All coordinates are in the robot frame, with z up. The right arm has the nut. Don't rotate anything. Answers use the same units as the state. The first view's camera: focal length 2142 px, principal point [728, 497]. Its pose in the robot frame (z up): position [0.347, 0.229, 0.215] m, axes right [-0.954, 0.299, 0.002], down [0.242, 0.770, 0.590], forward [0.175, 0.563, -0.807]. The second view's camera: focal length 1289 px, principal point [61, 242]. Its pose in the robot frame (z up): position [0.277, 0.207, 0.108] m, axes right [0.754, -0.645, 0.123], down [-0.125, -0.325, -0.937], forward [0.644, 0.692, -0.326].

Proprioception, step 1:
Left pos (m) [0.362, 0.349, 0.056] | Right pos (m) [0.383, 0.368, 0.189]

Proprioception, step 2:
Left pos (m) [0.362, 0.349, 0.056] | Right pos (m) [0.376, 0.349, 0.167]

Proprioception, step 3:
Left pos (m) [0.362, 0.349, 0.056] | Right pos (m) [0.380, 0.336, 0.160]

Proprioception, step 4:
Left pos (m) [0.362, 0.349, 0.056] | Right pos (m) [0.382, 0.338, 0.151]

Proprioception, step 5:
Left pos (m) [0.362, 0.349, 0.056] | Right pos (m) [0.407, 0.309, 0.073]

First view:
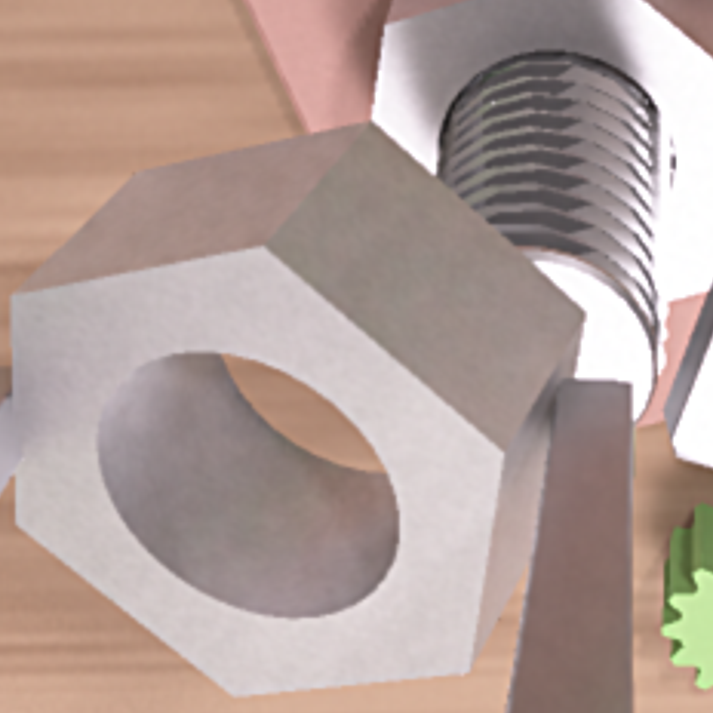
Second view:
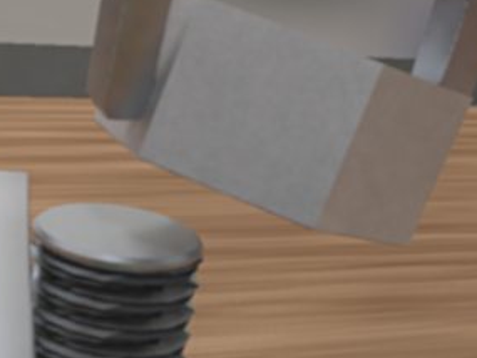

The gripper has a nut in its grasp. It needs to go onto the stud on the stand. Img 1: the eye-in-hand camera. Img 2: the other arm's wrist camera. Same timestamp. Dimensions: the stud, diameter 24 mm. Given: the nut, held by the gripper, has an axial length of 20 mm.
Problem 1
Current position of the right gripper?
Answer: [0.407, 0.309, 0.073]
